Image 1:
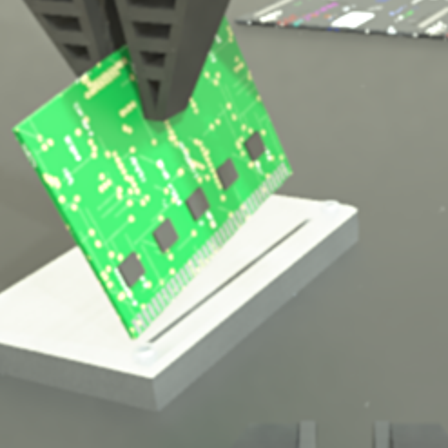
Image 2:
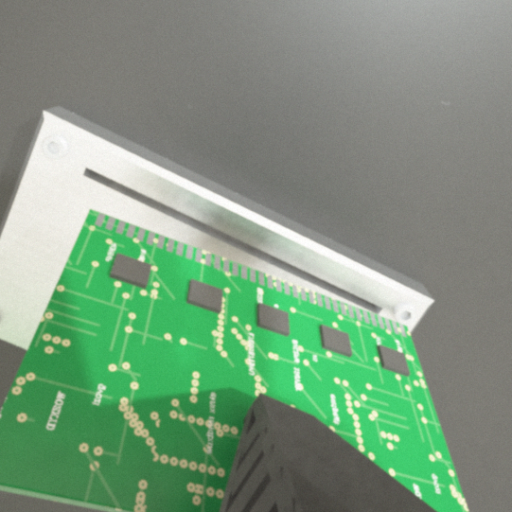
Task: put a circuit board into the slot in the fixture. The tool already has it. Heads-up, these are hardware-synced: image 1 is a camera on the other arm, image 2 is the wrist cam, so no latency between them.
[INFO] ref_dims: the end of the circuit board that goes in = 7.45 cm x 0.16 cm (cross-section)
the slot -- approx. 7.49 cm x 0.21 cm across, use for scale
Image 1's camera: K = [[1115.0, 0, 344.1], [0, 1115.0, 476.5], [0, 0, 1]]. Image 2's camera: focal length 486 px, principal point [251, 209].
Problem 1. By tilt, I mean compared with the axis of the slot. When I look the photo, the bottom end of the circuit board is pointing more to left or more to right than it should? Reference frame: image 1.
right
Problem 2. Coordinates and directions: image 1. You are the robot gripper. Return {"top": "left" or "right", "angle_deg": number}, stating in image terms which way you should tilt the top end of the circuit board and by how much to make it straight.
{"top": "right", "angle_deg": 18}
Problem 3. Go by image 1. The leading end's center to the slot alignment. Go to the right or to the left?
right
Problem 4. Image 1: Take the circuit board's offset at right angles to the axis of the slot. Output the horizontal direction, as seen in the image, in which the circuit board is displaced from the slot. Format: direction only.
left
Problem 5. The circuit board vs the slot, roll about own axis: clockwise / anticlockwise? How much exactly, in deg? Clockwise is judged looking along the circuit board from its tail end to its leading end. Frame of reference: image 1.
0 deg
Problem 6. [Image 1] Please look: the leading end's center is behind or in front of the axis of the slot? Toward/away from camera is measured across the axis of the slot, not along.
in front
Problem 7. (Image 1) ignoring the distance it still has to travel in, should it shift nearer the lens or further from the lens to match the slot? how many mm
further from the lens, 4.8 mm
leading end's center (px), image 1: [218, 249]
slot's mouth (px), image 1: [237, 274]
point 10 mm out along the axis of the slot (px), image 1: [233, 236]
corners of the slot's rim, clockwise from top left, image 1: [148, 340], [304, 219], [311, 220], [155, 341]
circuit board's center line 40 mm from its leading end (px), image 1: [140, 89]
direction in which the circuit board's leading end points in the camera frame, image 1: [0.36, 0.76, 0.55]
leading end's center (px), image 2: [262, 274]
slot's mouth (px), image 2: [239, 244]
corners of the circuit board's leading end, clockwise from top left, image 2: [98, 210], [401, 323], [397, 327], [96, 216]
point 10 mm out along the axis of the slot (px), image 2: [237, 263]
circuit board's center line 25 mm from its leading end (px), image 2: [265, 378]
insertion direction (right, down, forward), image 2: [0.01, -0.31, 0.95]
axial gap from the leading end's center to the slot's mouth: 9.1 mm
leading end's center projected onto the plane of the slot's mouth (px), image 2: [262, 257]
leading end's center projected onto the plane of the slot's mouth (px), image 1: [223, 284]
